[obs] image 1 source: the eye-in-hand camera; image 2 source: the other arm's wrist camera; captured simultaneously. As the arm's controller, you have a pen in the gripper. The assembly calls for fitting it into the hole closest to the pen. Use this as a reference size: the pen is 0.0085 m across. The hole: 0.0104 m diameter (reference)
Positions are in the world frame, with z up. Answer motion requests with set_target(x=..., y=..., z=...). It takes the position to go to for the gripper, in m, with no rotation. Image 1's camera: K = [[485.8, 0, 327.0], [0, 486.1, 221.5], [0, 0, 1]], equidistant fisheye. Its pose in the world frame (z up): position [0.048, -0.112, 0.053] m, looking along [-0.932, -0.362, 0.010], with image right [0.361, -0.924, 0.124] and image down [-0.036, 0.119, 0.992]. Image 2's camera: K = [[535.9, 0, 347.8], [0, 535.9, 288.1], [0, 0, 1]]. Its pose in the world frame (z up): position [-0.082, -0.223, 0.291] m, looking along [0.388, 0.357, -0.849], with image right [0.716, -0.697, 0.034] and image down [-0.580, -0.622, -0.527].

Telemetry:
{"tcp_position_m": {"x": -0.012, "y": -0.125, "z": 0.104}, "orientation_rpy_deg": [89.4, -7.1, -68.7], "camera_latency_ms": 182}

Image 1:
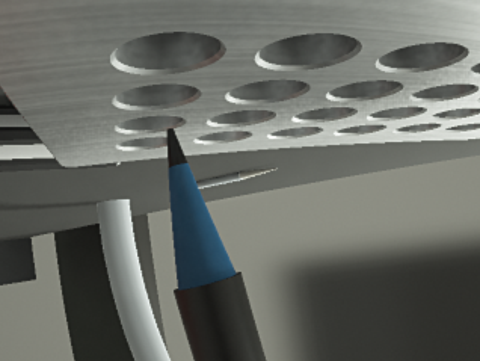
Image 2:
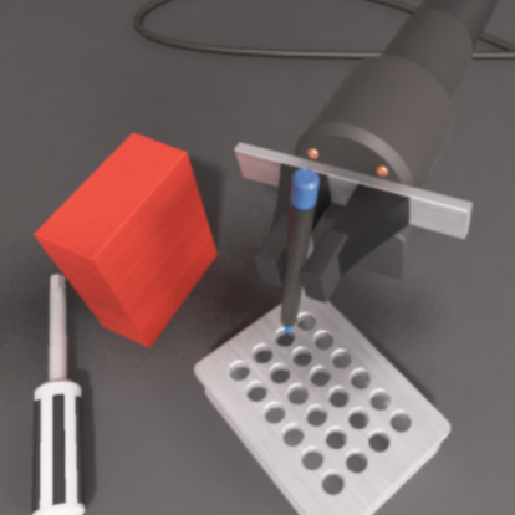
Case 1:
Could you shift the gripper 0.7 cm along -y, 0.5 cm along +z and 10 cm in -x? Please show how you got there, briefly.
Now at {"x": -0.012, "y": -0.125, "z": 0.104}
Move by {"x": -0.100, "y": -0.007, "z": 0.005}
x: -0.012 - 0.100 = -0.112
y: -0.125 - 0.007 = -0.132
z: 0.104 + 0.005 = 0.109
=> set_target(x=-0.112, y=-0.132, z=0.109)
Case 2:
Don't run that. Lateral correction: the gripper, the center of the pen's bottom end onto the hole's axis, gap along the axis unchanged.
set_target(x=-0.013, y=-0.124, z=0.104)
